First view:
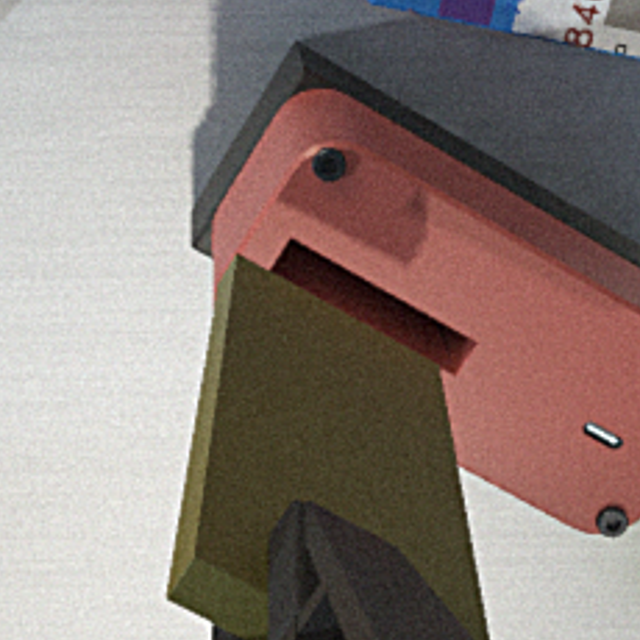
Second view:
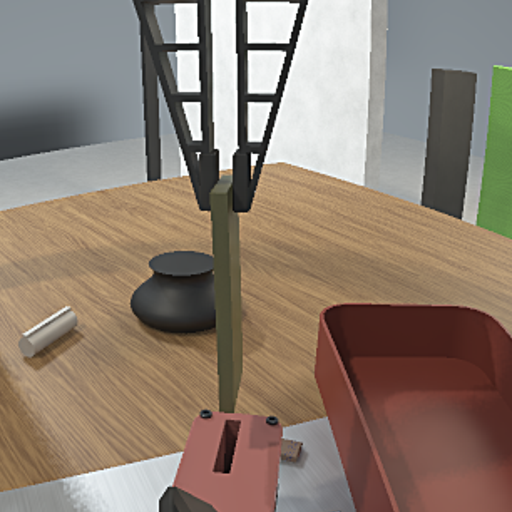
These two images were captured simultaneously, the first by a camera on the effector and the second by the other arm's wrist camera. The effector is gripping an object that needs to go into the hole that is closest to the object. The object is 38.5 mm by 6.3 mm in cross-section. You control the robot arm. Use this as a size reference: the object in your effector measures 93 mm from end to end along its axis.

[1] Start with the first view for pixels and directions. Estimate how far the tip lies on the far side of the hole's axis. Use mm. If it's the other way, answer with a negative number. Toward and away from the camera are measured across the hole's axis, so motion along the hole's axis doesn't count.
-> -8
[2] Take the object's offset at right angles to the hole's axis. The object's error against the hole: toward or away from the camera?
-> Toward
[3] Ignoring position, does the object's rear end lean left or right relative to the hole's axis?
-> Left
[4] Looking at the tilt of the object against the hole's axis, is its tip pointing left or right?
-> Right
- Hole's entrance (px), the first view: (374, 308)
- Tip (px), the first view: (329, 324)
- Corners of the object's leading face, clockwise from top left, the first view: (236, 252), (439, 364), (419, 394), (217, 283)
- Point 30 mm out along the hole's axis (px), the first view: (394, 375)
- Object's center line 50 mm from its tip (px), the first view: (332, 469)
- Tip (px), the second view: (231, 390)
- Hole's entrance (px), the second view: (227, 444)
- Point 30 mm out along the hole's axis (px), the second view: (229, 388)
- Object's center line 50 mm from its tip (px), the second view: (228, 284)
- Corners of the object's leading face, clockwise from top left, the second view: (229, 370), (242, 371), (234, 413), (219, 412)
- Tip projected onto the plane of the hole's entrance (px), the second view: (230, 430)
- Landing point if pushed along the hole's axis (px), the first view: (320, 279)
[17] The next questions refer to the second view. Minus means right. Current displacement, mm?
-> -1 mm
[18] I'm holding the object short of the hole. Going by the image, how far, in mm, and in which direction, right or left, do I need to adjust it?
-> 1 mm, left
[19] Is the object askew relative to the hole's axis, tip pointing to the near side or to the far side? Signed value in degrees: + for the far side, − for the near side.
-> -3
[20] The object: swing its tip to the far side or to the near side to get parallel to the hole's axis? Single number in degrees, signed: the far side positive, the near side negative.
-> 3
